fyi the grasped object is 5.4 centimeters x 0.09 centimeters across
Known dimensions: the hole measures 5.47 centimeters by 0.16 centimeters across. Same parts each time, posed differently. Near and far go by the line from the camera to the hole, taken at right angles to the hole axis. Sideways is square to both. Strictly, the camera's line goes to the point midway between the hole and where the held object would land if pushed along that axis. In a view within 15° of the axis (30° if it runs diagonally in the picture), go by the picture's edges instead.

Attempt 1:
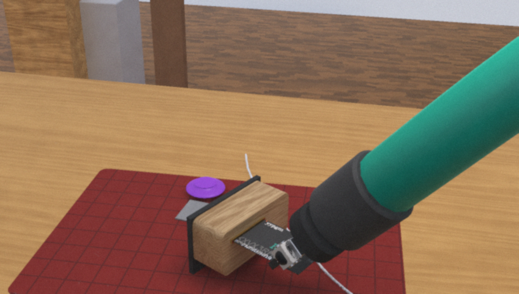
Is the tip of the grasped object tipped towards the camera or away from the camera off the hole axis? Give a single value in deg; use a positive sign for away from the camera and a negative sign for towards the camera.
0

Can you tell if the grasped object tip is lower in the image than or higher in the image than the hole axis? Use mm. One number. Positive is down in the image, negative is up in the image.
0

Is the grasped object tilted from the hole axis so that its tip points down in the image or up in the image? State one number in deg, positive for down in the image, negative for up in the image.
0

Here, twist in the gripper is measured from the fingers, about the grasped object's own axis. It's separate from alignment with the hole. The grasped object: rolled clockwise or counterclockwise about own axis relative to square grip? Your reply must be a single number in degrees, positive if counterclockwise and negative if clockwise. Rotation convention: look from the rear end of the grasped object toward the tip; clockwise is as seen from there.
3

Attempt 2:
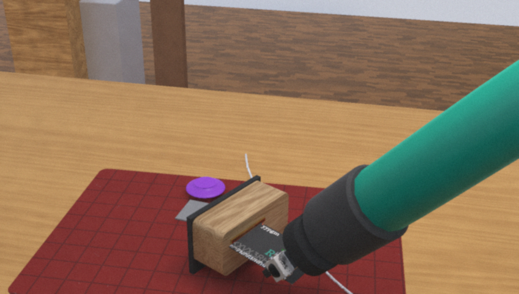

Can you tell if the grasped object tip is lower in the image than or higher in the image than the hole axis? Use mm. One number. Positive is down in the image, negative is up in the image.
6

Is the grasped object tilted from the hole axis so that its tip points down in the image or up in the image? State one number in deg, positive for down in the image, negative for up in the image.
-3

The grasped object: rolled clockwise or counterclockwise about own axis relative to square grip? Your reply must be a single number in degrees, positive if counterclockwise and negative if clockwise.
3

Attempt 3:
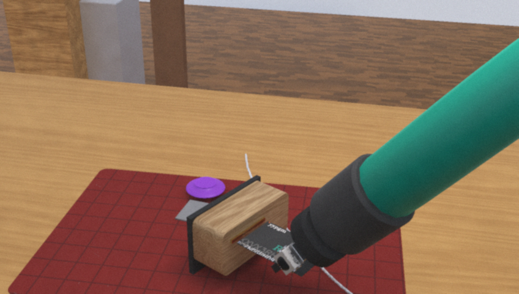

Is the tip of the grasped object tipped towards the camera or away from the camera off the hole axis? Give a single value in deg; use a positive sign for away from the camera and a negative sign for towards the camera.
0

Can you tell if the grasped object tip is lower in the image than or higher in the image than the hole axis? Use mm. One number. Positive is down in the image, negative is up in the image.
0

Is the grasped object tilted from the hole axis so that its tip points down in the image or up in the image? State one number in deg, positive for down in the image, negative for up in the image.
0

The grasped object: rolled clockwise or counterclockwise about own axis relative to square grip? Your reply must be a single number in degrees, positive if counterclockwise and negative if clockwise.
0

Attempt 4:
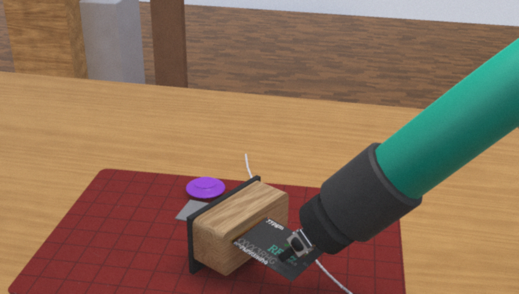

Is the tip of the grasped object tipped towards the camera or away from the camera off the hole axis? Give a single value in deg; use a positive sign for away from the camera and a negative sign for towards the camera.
4

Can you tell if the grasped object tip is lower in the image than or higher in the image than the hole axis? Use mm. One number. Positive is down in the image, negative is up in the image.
-1

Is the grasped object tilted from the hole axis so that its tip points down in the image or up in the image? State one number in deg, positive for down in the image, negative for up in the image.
-4

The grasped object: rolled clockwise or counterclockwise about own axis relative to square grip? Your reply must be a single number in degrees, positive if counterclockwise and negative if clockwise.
25

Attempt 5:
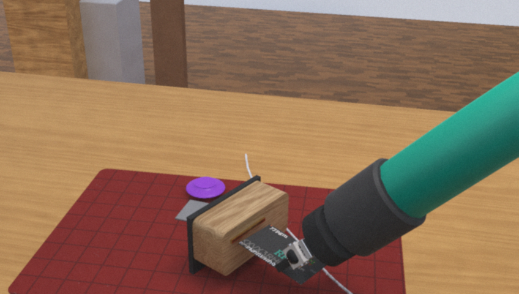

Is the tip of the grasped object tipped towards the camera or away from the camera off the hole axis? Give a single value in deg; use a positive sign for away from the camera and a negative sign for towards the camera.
-3

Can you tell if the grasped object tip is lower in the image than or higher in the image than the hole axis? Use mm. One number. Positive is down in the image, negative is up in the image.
1

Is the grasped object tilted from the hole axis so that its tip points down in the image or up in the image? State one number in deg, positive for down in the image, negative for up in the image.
-5

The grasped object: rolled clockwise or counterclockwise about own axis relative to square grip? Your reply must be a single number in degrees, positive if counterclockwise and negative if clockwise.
10

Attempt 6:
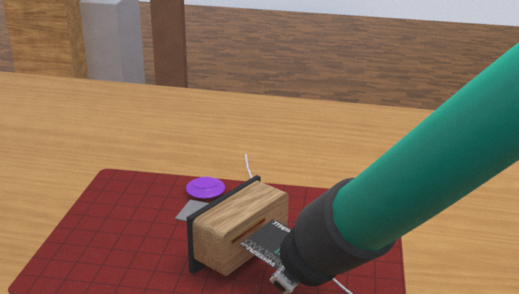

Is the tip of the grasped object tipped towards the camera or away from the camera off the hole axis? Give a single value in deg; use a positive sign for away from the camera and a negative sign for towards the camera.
2

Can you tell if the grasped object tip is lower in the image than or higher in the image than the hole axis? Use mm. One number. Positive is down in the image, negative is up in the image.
-3

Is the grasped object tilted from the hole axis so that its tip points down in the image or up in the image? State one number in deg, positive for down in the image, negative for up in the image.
-5

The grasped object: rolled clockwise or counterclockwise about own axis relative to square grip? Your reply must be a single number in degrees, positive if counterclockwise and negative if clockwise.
-9

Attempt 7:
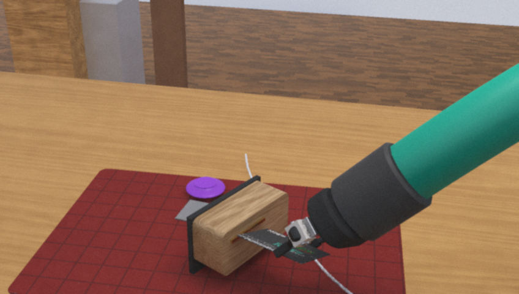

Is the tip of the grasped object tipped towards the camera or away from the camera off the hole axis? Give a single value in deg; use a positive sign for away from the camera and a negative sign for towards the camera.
3

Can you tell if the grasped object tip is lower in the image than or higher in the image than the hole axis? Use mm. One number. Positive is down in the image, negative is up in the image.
0

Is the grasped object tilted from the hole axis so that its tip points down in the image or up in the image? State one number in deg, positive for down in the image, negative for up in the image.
3

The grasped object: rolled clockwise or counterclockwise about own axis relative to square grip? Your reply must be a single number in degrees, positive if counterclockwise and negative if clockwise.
6
